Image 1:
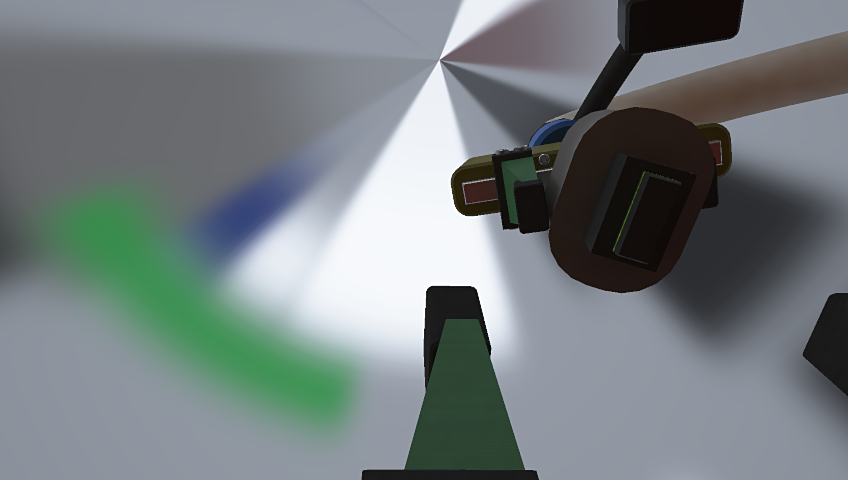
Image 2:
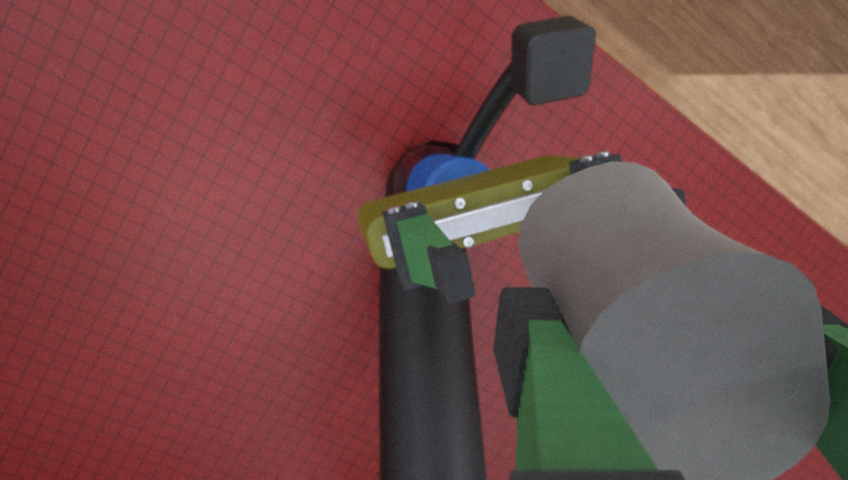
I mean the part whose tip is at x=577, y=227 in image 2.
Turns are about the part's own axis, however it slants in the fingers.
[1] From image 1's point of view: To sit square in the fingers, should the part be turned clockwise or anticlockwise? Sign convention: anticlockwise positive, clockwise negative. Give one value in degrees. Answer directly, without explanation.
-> 26

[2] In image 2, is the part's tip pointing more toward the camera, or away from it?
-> away

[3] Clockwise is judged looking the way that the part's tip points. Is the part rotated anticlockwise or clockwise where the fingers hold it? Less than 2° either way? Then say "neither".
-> anticlockwise

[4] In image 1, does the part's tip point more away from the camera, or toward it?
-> toward

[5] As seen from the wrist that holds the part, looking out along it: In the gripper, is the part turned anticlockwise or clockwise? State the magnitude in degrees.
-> anticlockwise, 26°

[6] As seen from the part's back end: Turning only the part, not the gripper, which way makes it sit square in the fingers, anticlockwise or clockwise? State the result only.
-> clockwise
